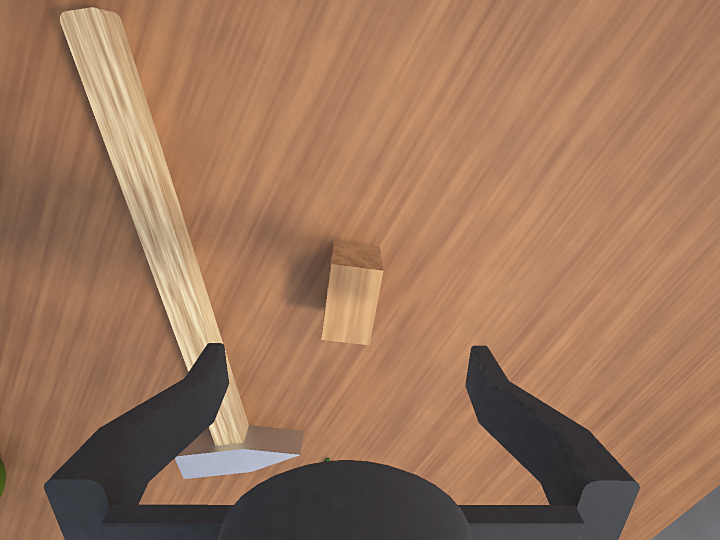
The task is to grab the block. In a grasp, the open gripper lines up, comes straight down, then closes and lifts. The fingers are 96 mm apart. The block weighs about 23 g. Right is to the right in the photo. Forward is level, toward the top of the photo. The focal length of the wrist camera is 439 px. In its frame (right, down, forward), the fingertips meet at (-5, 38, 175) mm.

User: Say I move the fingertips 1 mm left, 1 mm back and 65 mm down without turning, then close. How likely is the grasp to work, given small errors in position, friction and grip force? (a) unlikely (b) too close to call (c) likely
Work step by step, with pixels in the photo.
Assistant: Open fingertips: (256, 291) and (436, 293)
Their height above the table: 24 mm
Way in: clear.
The fingers overlap it by 8 mm from their tips.
Width at the pads: 27 mm
Once gripped, the pads press on it head-on.
Weight: about 23 g
Center of mass: (351, 292), 4 mm horizontally from the middle of where it's gripped
The pads can hold that.
Answer: c
